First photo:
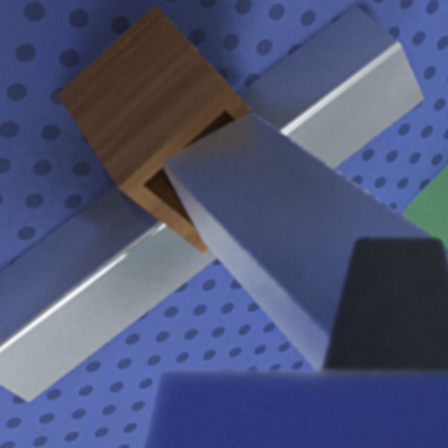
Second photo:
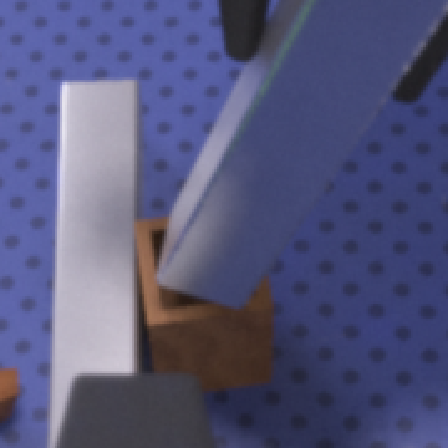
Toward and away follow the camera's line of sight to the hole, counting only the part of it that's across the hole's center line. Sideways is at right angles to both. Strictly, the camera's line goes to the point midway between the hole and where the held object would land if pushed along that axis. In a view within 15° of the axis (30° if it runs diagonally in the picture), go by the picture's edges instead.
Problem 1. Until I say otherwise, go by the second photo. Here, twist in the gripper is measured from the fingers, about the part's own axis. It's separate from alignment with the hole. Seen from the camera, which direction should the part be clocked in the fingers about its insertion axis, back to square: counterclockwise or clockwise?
clockwise
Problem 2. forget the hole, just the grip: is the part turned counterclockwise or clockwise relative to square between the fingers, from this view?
counterclockwise
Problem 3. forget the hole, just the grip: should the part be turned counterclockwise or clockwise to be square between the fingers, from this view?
clockwise
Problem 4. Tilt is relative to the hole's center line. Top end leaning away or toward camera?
toward
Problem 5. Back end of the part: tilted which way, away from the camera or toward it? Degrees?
Toward the camera, 4.8°
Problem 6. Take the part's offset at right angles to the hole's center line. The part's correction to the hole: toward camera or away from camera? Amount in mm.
Away from camera, 1.9 mm.
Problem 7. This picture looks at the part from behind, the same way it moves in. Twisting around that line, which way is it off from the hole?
Clockwise.
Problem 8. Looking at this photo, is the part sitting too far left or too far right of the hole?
It's sitting too far right.
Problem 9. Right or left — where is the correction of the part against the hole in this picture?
Left
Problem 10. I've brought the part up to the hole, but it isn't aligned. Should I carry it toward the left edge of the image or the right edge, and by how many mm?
The left edge, 1.3 mm
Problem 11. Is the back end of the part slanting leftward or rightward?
It slants rightward.
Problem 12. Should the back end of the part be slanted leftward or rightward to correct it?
It should be slanted leftward.
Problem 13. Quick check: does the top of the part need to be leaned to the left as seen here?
Yes.
